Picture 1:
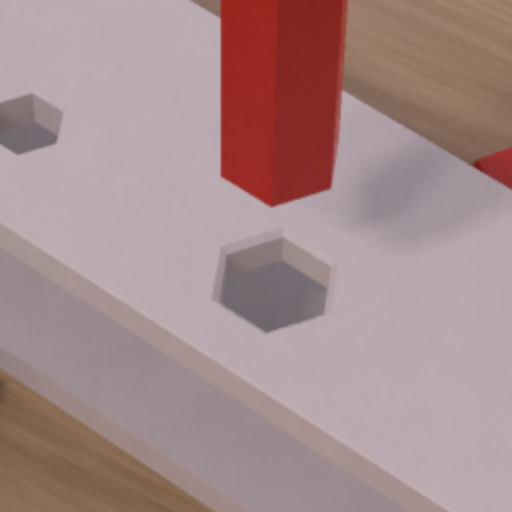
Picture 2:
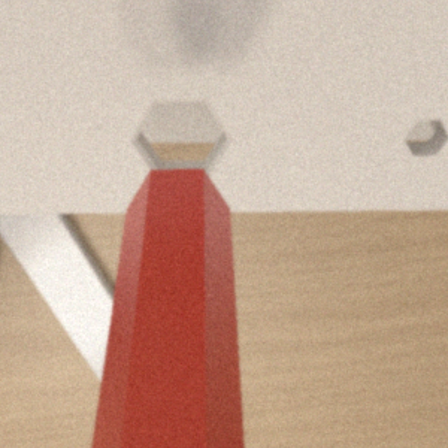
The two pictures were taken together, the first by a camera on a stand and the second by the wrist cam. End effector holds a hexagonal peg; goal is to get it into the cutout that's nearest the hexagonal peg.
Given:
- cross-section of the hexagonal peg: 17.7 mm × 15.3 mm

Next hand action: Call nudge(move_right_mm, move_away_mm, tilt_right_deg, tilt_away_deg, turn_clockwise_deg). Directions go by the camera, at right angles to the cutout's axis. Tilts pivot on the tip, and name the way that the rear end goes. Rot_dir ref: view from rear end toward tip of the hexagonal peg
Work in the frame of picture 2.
nudge(0.1, 0.0, 0, 0, 0)
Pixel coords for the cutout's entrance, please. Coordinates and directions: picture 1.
(275,280)
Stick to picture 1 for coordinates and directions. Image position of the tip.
(279,161)
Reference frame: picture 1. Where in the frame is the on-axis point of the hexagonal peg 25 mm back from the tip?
(284,32)
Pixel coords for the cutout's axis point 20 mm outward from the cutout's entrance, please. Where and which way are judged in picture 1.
(279,190)
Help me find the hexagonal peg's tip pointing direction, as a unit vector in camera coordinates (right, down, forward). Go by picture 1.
[0.00, 0.48, 0.88]
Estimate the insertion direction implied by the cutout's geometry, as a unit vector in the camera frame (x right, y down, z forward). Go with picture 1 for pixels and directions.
[0.00, 0.49, 0.87]
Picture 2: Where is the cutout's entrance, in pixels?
(181,140)
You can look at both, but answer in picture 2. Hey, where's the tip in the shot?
(178,206)
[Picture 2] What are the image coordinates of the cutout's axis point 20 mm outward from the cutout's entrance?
(179,189)
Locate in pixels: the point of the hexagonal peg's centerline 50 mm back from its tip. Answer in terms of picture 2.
(169,421)
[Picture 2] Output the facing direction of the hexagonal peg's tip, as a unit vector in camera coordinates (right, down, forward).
[-0.01, -0.51, 0.86]
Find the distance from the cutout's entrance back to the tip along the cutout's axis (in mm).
26 mm
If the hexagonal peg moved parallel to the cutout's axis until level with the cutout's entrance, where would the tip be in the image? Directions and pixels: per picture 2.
(181,140)
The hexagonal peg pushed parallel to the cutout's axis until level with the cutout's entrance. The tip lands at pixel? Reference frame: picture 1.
(275,279)
